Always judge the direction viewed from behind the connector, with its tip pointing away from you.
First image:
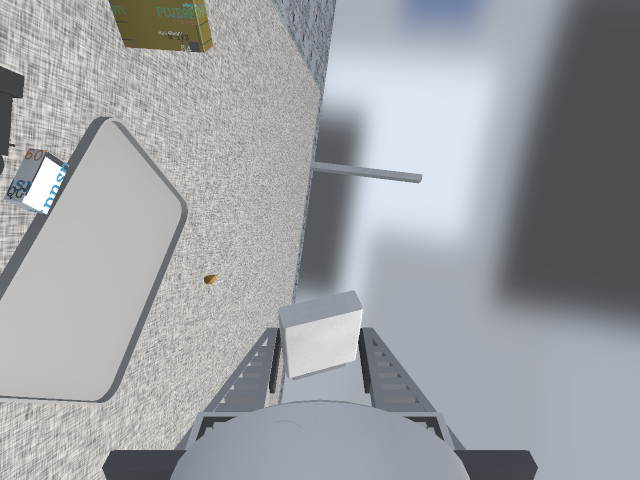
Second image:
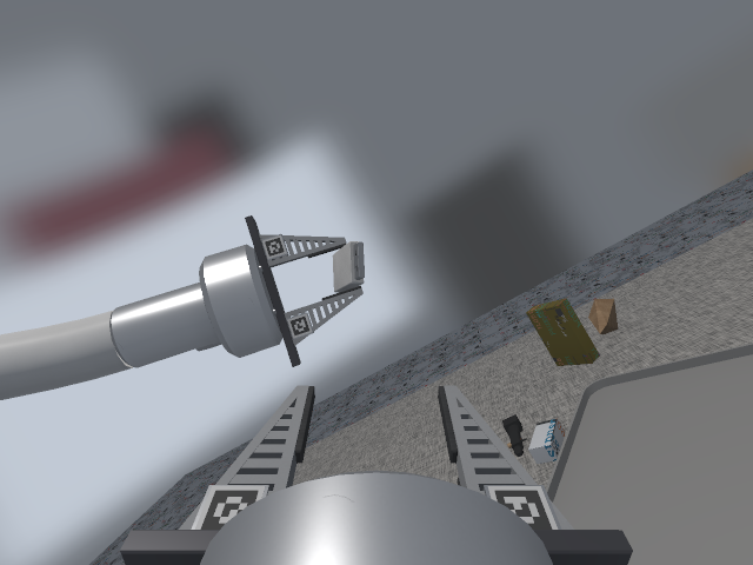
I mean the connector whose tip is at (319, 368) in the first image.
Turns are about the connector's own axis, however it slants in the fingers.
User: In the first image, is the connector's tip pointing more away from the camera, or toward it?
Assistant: away
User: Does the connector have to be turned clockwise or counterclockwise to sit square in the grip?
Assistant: clockwise
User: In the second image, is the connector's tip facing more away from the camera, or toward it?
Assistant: toward
